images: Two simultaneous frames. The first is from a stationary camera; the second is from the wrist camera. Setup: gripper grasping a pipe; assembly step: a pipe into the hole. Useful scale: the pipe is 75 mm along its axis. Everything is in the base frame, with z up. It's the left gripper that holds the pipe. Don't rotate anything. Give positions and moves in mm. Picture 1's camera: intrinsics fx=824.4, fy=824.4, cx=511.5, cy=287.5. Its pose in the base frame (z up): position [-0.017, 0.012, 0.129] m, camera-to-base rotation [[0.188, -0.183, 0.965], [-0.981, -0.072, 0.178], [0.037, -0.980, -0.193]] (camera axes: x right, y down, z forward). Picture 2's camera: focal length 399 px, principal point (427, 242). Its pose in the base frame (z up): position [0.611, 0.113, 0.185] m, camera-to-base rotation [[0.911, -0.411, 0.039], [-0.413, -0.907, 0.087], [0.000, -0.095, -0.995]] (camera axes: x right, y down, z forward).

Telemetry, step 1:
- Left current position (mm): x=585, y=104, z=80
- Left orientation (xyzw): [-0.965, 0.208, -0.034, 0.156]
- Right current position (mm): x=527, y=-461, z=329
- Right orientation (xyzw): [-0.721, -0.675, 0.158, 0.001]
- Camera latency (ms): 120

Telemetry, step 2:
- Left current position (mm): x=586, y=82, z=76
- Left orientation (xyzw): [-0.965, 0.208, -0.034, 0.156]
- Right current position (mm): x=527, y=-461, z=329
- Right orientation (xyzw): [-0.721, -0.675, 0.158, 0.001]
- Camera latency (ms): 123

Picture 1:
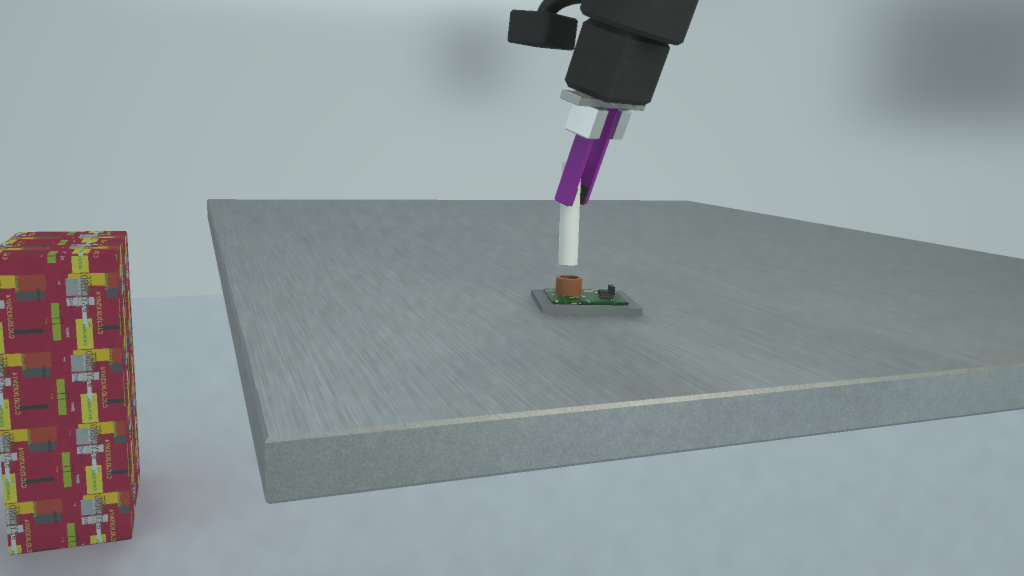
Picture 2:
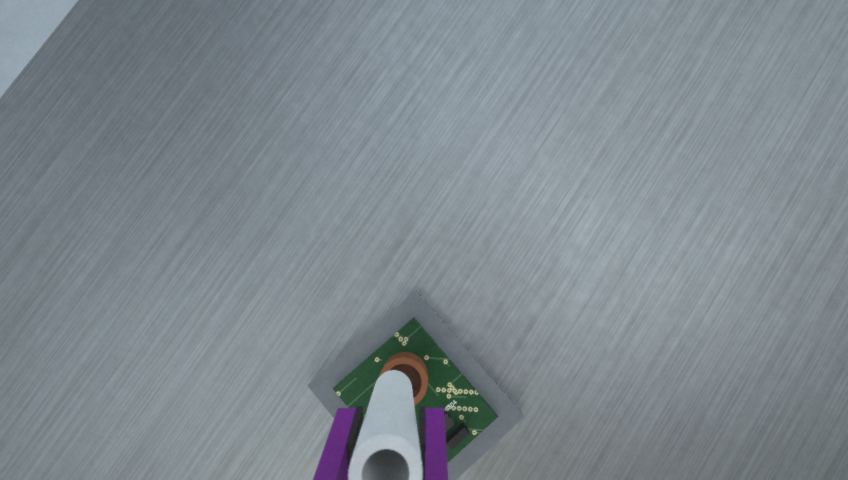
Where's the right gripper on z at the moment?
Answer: 329
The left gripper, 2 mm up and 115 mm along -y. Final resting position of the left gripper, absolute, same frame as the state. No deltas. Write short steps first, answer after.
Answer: Now at x=586, y=82, z=76
Move by x=0, y=-115, z=2
x: 586 + 0 = 586
y: 82 - 115 = -33
z: 76 + 2 = 78
Answer: x=586, y=-33, z=78
